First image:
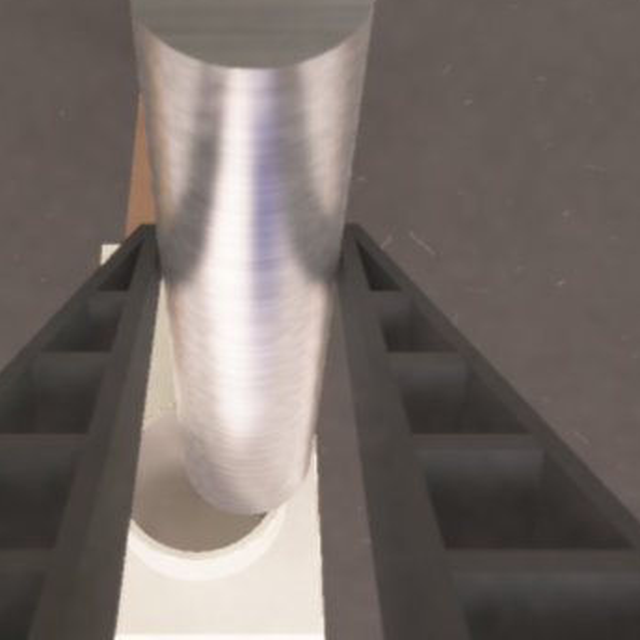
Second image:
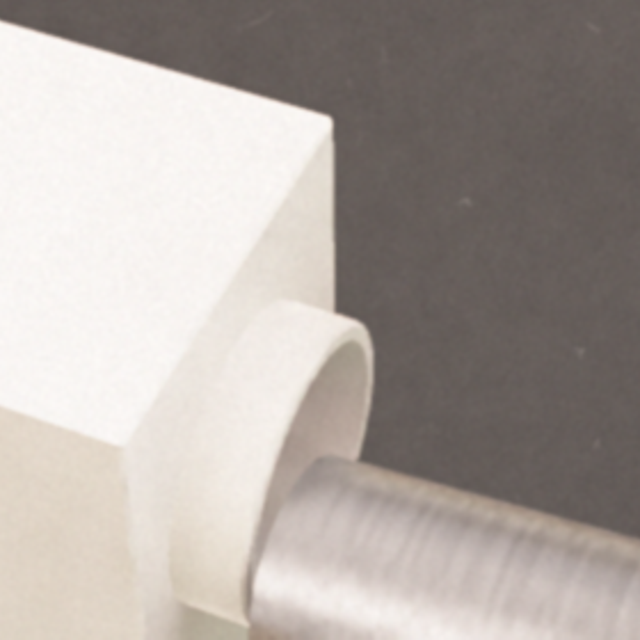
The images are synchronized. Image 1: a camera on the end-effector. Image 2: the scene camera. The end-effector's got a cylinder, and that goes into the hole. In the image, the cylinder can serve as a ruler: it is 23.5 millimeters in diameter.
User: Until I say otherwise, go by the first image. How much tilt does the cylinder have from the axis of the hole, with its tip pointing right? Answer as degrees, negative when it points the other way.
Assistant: 0
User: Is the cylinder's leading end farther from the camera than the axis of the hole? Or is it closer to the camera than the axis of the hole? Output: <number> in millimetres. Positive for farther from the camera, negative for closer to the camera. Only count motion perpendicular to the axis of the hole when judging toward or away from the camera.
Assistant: 3.1
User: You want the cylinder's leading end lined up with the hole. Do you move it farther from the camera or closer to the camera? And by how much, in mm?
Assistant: 3.1 mm closer
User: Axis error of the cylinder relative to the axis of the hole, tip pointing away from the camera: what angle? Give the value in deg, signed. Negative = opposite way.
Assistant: 5
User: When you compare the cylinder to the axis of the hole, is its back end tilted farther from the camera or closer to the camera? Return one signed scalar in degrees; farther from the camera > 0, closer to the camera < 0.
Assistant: -5
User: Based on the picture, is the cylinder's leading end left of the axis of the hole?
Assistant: No
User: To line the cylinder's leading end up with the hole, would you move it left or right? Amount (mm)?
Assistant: 8.9 mm left
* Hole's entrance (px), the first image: (199, 476)
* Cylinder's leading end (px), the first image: (247, 451)
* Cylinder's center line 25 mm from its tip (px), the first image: (247, 392)
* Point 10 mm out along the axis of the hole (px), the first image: (197, 450)
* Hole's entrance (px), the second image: (312, 475)
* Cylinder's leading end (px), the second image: (301, 569)
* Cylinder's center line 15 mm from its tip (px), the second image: (440, 610)
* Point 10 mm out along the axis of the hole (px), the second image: (403, 505)
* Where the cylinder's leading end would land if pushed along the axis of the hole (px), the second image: (277, 561)
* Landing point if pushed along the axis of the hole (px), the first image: (247, 458)
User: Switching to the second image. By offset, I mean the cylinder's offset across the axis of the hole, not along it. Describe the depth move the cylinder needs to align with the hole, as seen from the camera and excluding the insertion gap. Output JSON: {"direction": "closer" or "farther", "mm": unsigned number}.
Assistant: {"direction": "farther", "mm": 1.9}
